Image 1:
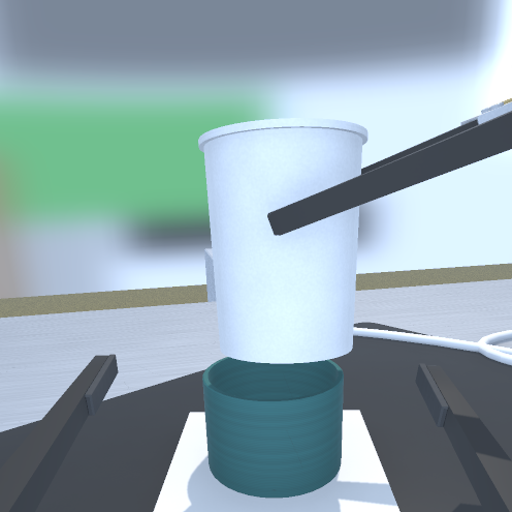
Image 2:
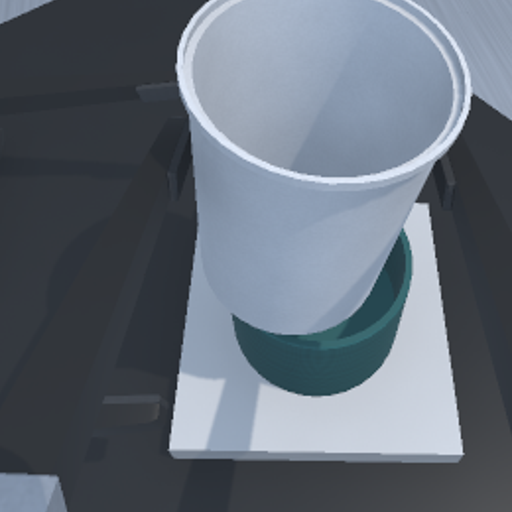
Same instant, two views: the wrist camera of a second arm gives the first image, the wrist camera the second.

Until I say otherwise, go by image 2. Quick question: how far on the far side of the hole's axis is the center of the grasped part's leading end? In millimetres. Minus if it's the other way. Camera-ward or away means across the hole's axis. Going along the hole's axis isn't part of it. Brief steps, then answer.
Image 2: lower end at (290, 247), hole at (318, 254)
Image 1: lower end at (285, 346), hole at (272, 371)
Let g be the gap along the axis, d the offset away from image 2's camera, and s the offset to the right in image 2
s ≈ -7.1 mm
In image 2 it looks 1.2 mm out along the axis: 0.48 g + 0.88 d + 0.04 s = 1.2
In image 1 it looks 8.4 mm out along the axis: 0.93 g + 0.01 d + 0.37 s = 8.4
Solving: g = 11.9 mm, d = -4.8 mm
Final answer: -4.8
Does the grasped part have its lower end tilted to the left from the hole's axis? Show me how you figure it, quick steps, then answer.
Lower end at (290, 247)
50 mm back along its center line: (315, 118)
If it were straight, that would be at (289, 117)
The difference has a component of 26.0 px to the right
At about 5.22 px/mm, that's 26.0 / 5.22 = 5.0 mm
Its top leans asin(5.0 / 50) = 6° that way, so its lower end points to the left
Final answer: Yes
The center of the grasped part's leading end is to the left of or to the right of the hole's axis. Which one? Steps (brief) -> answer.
Lower end at (290, 247), hole at (318, 254)
Gap along the axis ≈ 11.9 mm
Pushed straight in, it lands at (290, 270)
Its miss has a component of 26.8 px to the left
Scale that way ≈ 3.78 px/mm
Offset = 26.8 / 3.78 = 7.1 mm
Final answer: Left
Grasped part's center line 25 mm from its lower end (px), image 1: (284, 271)
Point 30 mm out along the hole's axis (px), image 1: (270, 289)
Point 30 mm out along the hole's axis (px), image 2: (321, 191)
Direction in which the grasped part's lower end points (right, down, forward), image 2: [-0.10, 0.67, 0.74]
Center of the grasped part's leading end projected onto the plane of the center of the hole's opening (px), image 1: (286, 379)
